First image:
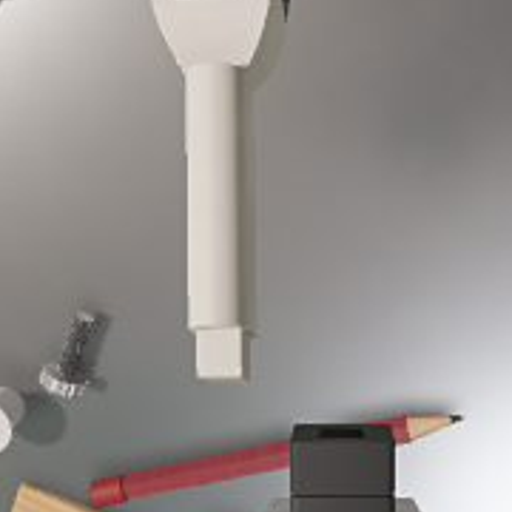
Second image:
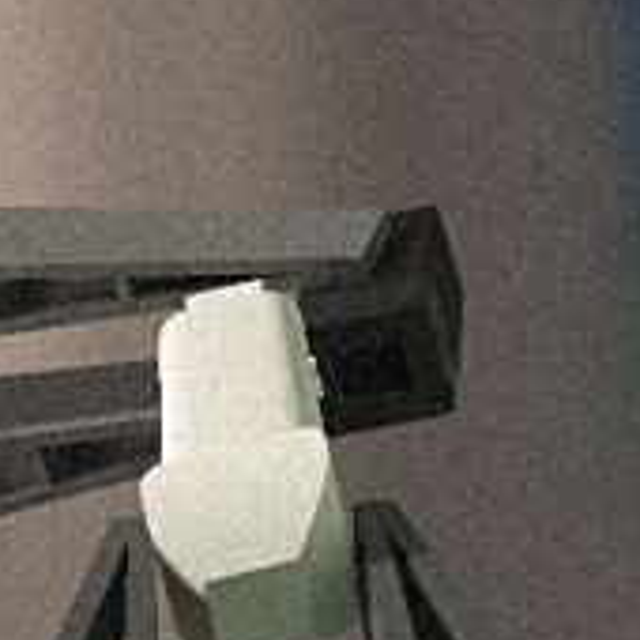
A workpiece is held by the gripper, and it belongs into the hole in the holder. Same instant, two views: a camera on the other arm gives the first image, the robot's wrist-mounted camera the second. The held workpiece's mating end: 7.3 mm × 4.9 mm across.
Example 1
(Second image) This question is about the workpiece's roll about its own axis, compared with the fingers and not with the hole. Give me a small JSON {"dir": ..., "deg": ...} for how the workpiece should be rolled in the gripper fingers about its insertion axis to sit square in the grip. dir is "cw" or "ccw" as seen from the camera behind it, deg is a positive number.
{"dir": "cw", "deg": 11.3}
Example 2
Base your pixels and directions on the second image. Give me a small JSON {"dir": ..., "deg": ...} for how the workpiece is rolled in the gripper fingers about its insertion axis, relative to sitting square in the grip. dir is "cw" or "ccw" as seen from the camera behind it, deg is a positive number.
{"dir": "ccw", "deg": 11.3}
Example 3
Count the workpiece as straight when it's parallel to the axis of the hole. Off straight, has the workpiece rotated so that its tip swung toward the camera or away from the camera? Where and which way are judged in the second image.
Away from the camera
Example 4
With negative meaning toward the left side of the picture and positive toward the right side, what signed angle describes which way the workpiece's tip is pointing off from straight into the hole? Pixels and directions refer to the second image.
-10.2°
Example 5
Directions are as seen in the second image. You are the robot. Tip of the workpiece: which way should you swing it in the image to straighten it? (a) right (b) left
a
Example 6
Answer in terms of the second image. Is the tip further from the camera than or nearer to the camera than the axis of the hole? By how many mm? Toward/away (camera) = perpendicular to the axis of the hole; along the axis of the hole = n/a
Nearer, 7.1 mm
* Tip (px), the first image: (224, 379)
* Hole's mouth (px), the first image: (342, 432)
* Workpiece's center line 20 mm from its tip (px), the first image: (222, 203)
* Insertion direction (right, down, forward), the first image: [0.01, 0.98, 0.22]
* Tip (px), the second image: (229, 310)
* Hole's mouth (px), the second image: (371, 373)
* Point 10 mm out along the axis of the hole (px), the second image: (362, 425)
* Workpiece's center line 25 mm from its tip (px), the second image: (242, 434)
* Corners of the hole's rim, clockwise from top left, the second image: (328, 357), (400, 342), (414, 388), (342, 402)
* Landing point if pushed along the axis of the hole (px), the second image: (240, 274)
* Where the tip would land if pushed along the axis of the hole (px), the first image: (225, 446)
